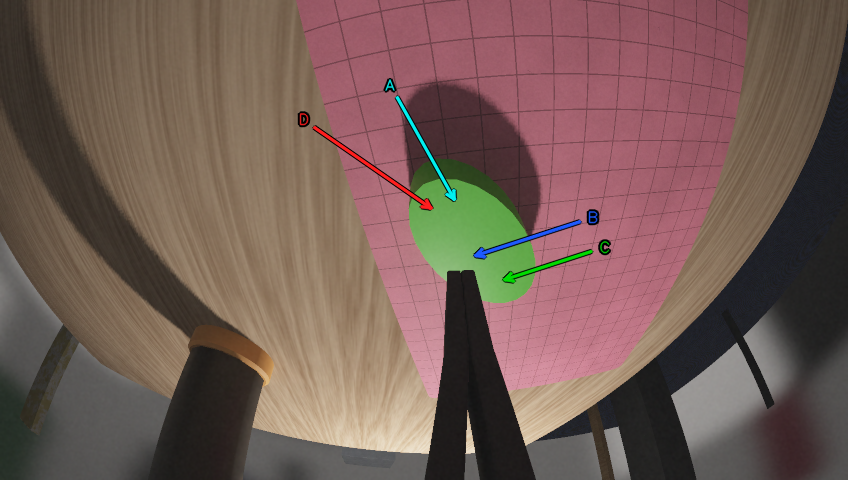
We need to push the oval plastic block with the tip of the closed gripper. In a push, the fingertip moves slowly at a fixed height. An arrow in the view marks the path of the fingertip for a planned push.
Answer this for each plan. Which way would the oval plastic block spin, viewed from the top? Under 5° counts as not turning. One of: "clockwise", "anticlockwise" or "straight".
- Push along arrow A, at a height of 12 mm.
straight
